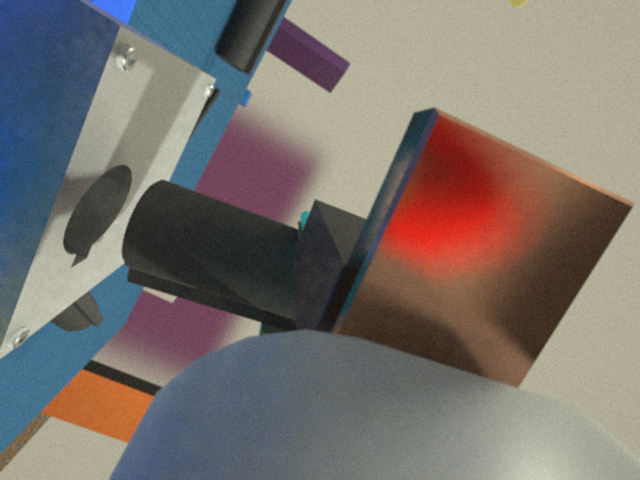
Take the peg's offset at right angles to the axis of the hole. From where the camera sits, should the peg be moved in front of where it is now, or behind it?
in front
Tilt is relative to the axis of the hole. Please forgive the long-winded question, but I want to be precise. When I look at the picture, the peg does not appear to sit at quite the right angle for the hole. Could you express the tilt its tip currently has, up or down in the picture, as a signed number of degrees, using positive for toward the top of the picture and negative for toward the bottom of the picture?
-8°
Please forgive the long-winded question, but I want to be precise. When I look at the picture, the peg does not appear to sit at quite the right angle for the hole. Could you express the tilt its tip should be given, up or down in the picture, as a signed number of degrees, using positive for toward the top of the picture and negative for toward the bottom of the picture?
+8°
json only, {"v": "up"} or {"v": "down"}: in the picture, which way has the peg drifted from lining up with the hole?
{"v": "up"}
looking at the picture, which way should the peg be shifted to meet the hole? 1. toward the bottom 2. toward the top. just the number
1
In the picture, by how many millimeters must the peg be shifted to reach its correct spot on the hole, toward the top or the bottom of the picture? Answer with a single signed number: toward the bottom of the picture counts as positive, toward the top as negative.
+2.6 mm
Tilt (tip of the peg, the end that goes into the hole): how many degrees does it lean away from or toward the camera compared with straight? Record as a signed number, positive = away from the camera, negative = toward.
3°
